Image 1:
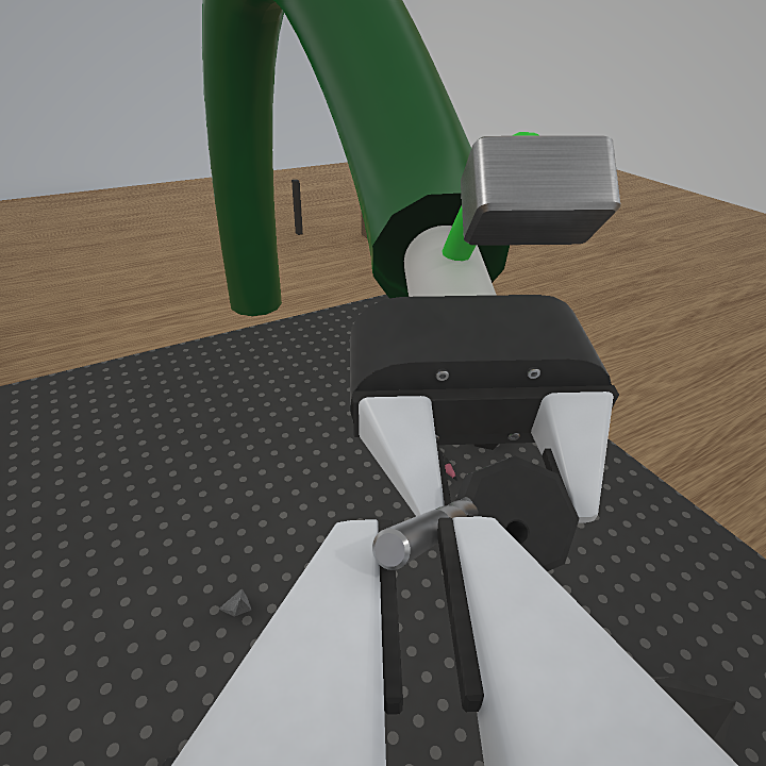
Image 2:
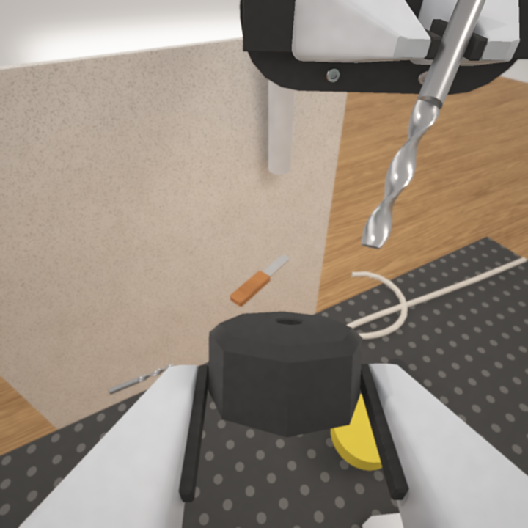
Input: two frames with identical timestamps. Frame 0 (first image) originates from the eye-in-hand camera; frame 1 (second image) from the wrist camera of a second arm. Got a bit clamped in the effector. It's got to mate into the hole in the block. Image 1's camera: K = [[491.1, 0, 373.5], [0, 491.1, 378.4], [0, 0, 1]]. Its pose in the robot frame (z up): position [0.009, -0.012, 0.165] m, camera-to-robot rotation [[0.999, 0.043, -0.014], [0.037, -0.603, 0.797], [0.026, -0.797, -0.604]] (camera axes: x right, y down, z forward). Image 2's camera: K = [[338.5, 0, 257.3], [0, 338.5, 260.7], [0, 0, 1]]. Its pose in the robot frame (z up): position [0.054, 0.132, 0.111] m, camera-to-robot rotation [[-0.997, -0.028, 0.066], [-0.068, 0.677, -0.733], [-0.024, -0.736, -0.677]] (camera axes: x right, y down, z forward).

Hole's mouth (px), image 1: [517, 532]
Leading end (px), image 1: [469, 507]
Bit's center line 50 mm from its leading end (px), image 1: [415, 535]
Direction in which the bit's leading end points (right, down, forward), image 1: [0.36, 0.14, 0.92]
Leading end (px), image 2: [370, 246]
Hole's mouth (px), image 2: [289, 321]
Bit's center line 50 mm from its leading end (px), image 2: [453, 45]
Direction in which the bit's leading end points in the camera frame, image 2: [-0.38, 0.92, -0.01]
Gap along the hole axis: 19.6 mm
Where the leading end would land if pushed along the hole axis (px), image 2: [366, 331]
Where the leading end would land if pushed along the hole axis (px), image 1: [457, 506]
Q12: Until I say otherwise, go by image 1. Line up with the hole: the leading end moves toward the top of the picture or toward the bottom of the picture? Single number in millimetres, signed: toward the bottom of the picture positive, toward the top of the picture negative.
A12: 7.5
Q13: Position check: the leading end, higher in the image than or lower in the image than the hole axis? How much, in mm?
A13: Higher, 7.5 mm
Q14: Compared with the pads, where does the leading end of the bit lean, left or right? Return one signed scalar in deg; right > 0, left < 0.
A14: 21
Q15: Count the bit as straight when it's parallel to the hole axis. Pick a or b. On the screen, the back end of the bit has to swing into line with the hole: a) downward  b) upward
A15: b
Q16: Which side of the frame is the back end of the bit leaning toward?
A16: Left
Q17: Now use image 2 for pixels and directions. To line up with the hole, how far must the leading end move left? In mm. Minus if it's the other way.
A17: 18.4
